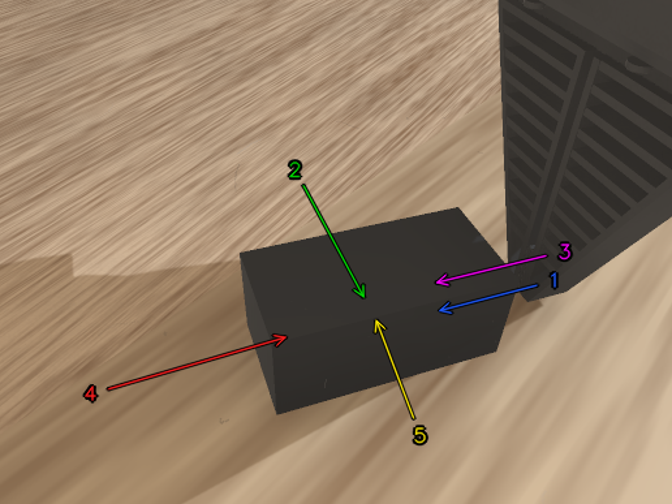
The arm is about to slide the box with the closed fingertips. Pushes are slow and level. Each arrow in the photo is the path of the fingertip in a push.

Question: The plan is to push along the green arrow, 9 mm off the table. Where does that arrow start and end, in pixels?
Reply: From [303, 185] to [363, 296]

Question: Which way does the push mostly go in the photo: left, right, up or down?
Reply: down

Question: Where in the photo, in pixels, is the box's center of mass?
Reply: [373, 304]

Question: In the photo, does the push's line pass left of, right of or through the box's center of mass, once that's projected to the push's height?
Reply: Through it

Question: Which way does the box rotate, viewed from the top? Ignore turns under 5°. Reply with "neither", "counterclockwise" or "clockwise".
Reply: neither
